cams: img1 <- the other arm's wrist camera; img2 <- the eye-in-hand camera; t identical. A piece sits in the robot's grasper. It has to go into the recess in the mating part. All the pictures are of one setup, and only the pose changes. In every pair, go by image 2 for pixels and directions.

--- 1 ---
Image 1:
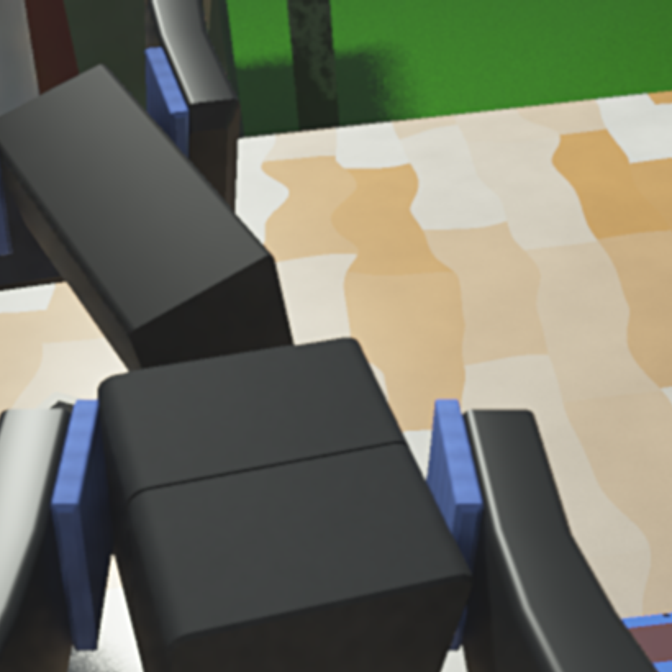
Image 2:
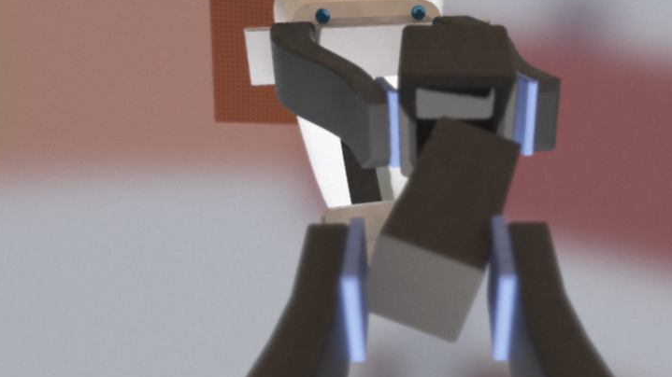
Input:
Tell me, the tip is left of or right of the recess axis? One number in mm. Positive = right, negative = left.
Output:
+2.3
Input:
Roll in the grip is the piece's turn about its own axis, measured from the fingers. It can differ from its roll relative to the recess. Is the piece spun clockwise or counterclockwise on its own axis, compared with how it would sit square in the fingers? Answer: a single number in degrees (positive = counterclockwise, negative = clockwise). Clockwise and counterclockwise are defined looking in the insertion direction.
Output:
-15
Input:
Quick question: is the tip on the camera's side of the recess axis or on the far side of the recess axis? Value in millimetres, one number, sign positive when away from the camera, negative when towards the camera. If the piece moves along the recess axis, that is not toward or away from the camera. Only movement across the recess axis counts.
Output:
+1.2
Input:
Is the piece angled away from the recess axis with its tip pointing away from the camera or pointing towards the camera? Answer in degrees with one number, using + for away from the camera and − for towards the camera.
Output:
+2
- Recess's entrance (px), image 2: [456, 129]

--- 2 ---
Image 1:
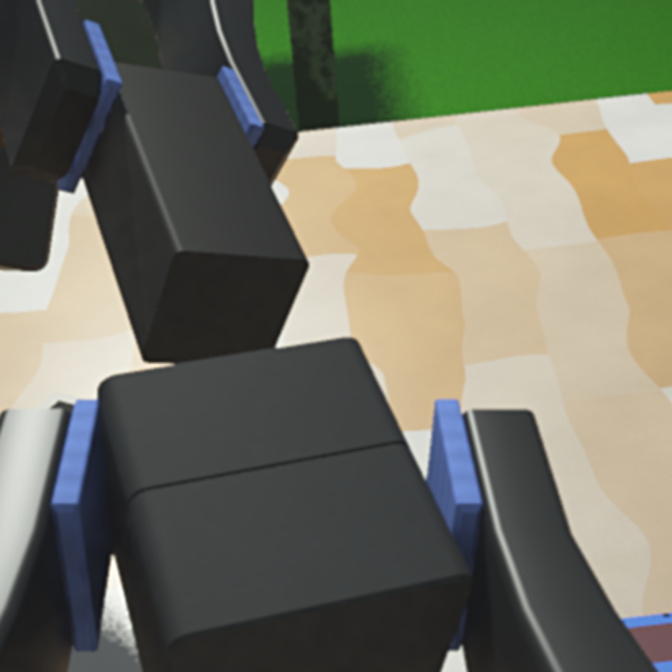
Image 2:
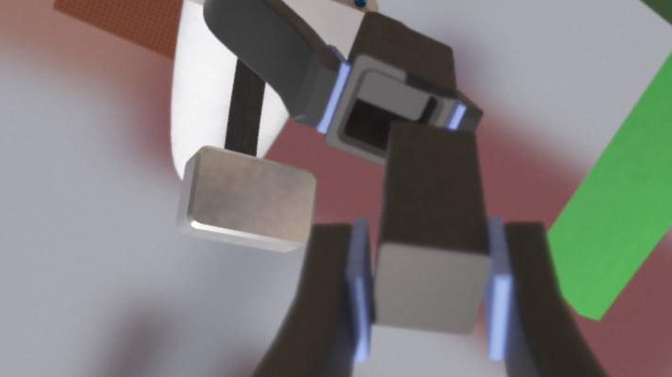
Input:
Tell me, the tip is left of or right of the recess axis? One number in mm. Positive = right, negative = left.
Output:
+8.5
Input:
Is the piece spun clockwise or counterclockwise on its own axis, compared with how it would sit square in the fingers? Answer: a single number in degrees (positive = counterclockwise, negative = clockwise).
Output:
-10
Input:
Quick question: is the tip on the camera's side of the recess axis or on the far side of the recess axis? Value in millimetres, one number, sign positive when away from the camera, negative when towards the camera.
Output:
-3.4
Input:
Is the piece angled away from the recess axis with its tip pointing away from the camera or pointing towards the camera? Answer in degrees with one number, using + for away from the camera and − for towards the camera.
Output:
+1
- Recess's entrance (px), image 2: [389, 119]

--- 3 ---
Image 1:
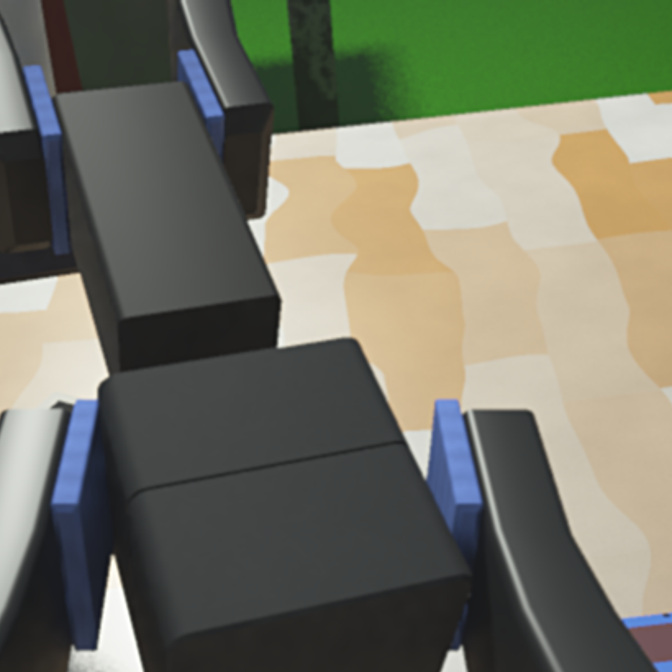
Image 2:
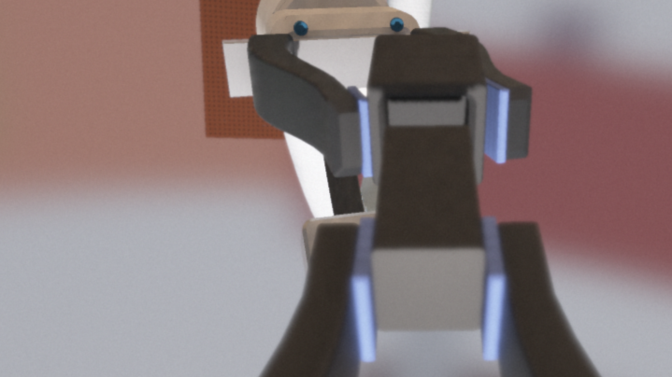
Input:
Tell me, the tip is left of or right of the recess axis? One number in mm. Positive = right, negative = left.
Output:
0.0
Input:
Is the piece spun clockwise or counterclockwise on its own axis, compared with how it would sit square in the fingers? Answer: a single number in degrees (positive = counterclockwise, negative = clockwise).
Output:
0
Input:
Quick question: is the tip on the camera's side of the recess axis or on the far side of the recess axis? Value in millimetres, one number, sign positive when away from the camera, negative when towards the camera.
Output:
0.0
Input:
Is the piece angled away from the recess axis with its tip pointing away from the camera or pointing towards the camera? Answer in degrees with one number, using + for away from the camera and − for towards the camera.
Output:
0
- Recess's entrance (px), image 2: [427, 137]

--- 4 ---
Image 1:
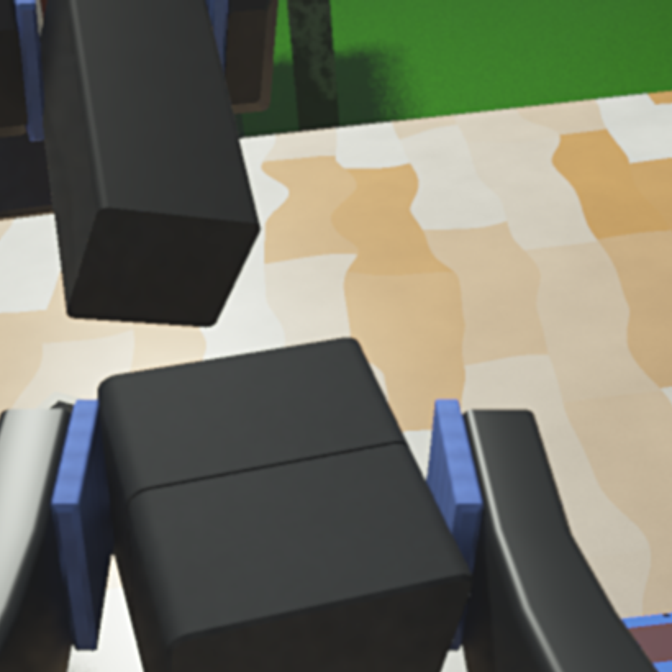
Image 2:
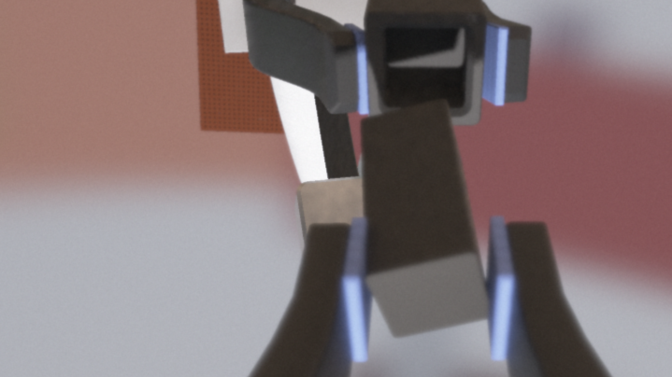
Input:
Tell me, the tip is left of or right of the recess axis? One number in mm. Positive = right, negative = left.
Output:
-2.3
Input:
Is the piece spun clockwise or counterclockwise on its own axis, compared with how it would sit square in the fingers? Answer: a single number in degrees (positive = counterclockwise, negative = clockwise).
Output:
+13
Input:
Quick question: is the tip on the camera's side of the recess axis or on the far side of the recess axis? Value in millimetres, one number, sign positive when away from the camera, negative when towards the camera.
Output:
+7.1
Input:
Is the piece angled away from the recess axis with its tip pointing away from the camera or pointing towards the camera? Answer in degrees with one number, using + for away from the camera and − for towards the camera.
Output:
-9
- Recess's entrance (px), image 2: [425, 72]
